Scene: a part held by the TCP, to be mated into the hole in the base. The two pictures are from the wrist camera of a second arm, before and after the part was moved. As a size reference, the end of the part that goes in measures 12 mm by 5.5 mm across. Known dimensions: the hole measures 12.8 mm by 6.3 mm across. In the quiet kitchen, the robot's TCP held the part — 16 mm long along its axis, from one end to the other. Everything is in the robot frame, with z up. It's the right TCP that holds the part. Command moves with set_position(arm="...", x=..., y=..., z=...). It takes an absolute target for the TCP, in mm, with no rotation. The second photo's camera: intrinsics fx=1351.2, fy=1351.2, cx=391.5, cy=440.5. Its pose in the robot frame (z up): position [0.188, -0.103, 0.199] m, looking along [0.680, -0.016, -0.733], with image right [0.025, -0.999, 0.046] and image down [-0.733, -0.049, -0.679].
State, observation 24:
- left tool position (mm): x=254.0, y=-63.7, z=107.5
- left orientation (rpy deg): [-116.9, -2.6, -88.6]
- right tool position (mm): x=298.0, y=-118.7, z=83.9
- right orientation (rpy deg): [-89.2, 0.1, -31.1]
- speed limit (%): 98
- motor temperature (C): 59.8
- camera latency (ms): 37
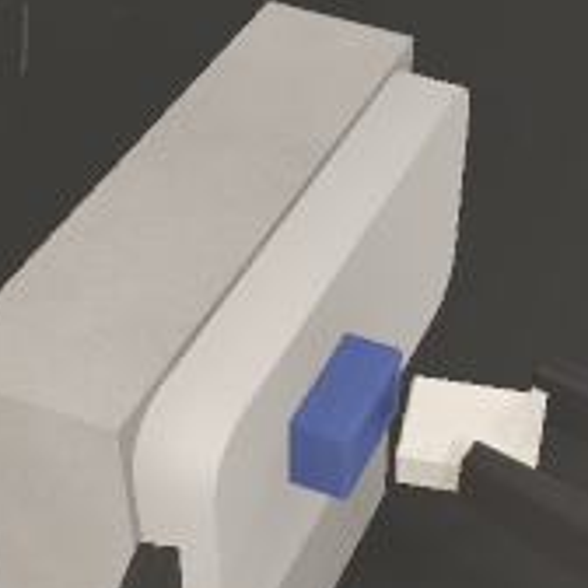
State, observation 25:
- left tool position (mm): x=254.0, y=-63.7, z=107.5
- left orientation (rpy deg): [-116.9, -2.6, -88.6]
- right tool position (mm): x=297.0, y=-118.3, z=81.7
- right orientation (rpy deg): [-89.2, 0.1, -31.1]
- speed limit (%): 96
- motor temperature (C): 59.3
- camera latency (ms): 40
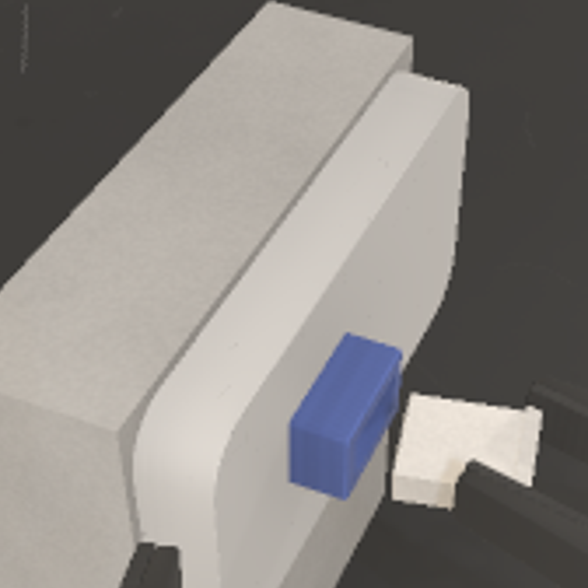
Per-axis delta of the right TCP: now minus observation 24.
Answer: x=-1.0, y=0.4, z=-2.2
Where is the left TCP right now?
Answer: x=254.0, y=-63.7, z=107.5
